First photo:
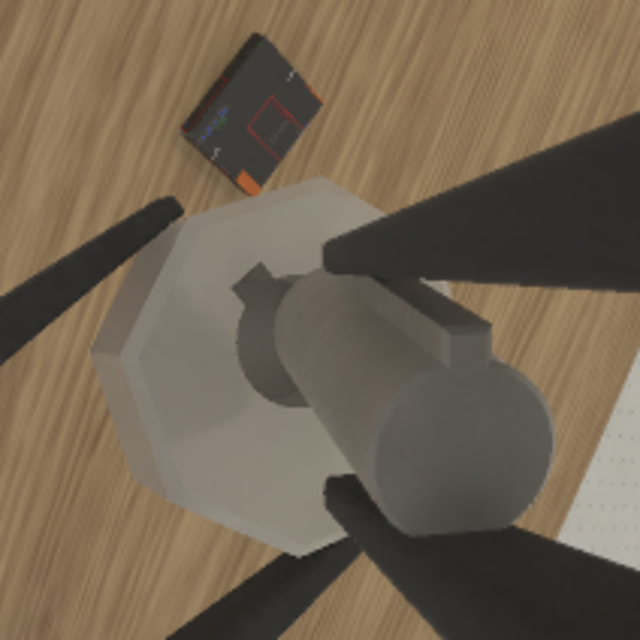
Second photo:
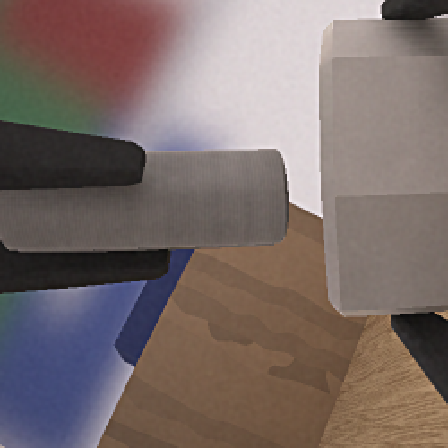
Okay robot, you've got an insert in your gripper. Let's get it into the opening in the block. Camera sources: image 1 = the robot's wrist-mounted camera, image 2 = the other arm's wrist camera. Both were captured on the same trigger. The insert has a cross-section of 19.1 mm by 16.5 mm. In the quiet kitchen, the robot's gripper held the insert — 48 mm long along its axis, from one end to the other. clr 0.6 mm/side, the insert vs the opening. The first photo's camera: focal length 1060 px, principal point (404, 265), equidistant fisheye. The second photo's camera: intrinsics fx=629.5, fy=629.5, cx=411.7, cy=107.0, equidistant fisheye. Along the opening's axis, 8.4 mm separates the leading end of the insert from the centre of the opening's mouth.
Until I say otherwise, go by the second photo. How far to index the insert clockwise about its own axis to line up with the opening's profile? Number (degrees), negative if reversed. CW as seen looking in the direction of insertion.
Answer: -37
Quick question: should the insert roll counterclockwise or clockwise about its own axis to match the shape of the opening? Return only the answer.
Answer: Counterclockwise
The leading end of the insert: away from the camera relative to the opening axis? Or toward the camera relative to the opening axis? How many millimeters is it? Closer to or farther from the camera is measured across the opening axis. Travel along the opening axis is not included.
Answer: 2.5 mm away
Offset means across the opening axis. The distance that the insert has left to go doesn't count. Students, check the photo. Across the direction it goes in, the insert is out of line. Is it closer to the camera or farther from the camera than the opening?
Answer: Farther
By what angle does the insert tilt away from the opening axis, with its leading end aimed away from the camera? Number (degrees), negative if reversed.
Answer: 16
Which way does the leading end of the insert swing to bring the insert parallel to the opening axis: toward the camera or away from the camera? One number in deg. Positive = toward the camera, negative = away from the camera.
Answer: 16
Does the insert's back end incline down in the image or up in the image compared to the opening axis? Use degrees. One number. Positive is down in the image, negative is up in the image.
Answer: 1
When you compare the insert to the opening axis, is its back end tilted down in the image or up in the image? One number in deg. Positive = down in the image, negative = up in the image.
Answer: 1
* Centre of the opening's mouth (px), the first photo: (299, 341)
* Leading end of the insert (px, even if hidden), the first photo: (338, 328)
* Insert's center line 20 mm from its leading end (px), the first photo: (378, 369)
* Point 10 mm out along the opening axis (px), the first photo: (330, 342)
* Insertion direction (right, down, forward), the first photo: [-0.46, 0.04, 0.89]
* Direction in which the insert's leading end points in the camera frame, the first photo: [-0.27, -0.16, 0.95]
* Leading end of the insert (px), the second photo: (280, 195)
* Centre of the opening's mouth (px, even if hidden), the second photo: (327, 195)
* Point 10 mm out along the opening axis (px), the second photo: (269, 197)
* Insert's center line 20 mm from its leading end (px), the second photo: (166, 199)
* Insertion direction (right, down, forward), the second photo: [0.99, -0.03, 0.10]
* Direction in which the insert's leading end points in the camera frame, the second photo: [0.93, 0.00, 0.38]
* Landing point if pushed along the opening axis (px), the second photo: (327, 194)
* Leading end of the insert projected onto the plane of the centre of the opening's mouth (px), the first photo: (312, 328)
